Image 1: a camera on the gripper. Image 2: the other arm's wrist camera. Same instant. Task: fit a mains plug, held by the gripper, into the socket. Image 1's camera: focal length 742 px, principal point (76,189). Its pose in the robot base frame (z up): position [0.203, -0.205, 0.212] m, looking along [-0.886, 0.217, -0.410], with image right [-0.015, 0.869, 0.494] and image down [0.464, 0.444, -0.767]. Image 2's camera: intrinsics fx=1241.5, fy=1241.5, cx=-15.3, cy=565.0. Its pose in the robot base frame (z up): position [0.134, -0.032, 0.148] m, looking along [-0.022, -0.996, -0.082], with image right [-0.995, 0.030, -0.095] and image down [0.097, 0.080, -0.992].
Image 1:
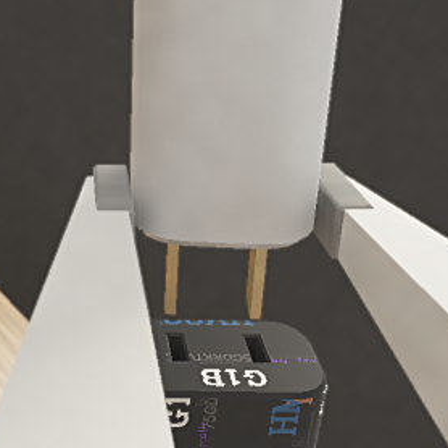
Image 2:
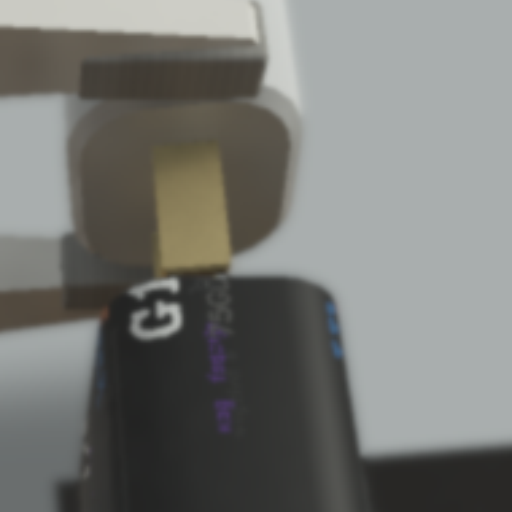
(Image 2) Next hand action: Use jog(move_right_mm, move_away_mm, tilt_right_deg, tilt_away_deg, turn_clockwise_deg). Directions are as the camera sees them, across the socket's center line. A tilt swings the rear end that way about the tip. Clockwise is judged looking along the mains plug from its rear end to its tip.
jog(1.4, -1.5, 0, -2, -7)
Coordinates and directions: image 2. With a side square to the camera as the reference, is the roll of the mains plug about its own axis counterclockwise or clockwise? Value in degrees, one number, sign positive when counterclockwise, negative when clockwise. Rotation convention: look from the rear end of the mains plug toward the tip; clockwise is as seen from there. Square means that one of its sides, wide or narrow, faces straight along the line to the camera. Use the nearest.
5
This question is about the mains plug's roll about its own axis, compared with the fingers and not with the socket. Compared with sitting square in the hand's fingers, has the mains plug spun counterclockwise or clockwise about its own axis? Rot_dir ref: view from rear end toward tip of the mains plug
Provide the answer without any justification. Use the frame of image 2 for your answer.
clockwise
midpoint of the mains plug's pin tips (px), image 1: (211,307)
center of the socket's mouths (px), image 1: (216,347)
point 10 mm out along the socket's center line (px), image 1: (222,293)
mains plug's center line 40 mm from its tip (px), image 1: (229,51)
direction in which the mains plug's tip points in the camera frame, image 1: [0.01, 0.93, 0.38]
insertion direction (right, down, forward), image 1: [-0.02, 0.92, 0.39]
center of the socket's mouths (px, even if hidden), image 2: (215,376)
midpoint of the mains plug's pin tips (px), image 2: (194,315)
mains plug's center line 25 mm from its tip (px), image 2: (176,122)
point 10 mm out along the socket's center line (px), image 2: (206,288)
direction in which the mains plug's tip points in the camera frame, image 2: [0.00, 0.90, -0.43]
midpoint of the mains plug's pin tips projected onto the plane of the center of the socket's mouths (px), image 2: (202,386)
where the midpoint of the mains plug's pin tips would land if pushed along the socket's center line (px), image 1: (206,350)
